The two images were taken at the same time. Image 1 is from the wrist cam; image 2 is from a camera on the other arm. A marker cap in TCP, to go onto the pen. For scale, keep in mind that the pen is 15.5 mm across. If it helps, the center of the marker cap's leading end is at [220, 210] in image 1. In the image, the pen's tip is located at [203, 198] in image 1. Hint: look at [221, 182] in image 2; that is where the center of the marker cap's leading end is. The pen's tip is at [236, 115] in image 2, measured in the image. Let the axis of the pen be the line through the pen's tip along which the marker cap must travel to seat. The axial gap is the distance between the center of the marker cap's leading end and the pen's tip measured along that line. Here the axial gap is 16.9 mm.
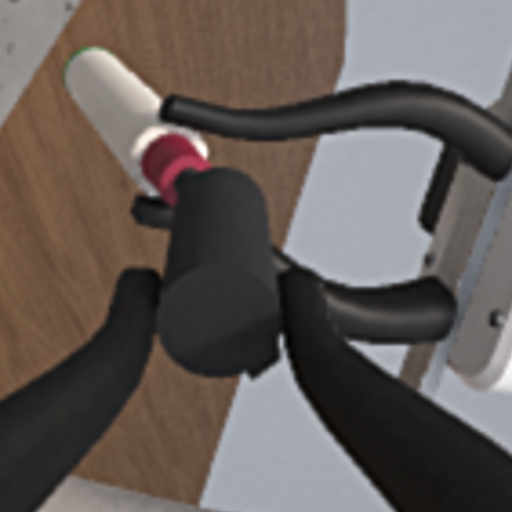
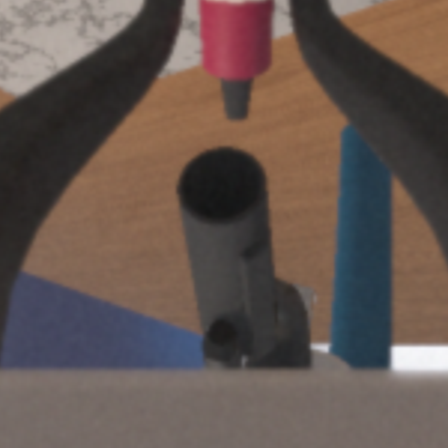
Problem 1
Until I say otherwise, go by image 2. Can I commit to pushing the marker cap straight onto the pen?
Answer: No. Swing the marker cap's rear end 5° left and 19° closer to the camera, pivoting on its leading end. Move the marker cap 3.1 mm right and 2.7 mm closer to the camera. Then guide it straight on.
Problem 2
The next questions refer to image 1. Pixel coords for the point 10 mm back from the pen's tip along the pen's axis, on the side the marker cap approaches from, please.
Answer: [217, 214]
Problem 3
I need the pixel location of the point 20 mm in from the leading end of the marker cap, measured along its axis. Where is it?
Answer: [220, 247]
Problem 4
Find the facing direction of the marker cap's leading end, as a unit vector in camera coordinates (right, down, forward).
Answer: [-0.02, -0.29, 0.96]
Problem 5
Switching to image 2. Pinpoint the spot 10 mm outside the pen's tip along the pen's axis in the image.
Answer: [236, 160]
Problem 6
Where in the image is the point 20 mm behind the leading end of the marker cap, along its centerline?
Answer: [229, 241]
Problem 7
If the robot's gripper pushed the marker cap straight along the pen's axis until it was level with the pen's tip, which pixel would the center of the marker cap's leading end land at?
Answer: [221, 108]
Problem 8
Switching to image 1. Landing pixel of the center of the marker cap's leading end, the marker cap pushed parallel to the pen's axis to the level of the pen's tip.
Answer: [196, 183]
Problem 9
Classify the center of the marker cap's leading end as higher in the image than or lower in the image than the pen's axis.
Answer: Higher
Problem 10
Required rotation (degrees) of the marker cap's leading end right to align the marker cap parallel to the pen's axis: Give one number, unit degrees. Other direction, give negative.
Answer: -19
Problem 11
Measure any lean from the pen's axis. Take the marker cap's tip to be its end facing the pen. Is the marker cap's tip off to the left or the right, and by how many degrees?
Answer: The right, 19°
